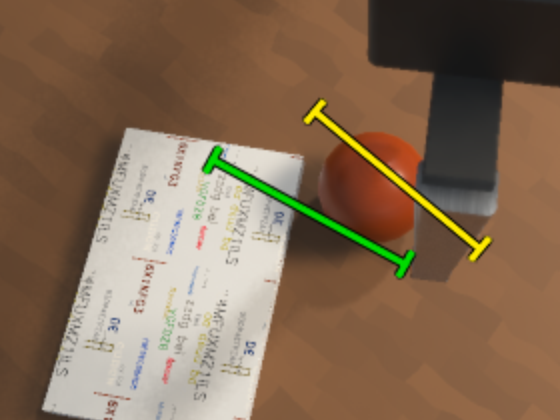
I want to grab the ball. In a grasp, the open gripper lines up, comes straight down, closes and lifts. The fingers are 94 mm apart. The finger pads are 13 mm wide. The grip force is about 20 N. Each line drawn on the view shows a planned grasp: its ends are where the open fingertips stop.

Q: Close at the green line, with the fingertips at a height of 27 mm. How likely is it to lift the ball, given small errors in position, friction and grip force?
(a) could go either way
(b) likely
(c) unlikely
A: c
